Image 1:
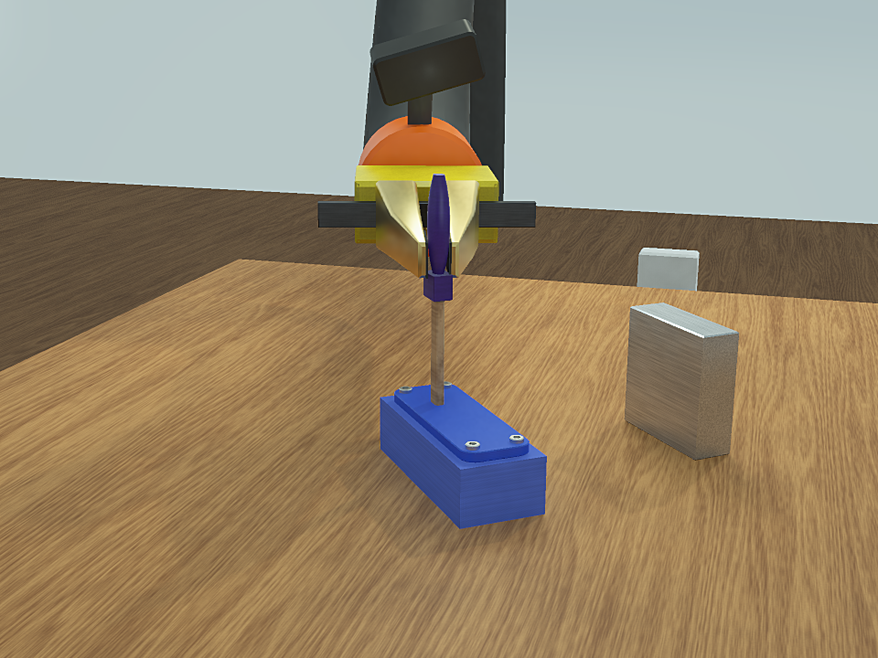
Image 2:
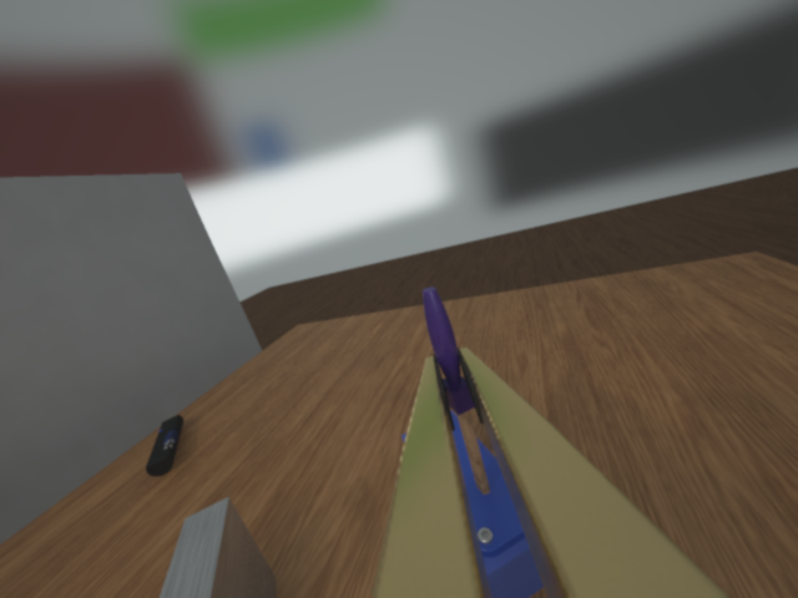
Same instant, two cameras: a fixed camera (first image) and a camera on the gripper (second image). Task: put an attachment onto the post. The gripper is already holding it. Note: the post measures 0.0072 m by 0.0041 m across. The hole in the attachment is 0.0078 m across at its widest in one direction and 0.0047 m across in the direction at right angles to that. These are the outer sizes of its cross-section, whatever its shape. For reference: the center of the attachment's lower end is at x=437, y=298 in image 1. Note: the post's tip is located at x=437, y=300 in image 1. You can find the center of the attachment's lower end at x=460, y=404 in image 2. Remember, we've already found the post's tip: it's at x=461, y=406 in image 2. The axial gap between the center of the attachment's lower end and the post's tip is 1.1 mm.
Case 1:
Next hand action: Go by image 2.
It's lined up and straight, so push it straight on.
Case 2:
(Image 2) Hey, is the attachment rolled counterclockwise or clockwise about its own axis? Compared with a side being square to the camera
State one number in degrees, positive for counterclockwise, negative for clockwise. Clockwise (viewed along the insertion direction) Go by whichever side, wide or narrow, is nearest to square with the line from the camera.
20
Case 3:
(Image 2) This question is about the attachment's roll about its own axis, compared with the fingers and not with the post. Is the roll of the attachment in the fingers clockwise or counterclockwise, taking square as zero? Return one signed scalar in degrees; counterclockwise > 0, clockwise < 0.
19
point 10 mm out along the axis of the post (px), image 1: x=438, y=277
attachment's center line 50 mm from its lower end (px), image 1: x=438, y=181
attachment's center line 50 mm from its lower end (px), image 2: x=430, y=296
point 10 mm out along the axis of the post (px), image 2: x=455, y=386
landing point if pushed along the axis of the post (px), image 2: x=461, y=406
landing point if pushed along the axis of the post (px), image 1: x=437, y=300
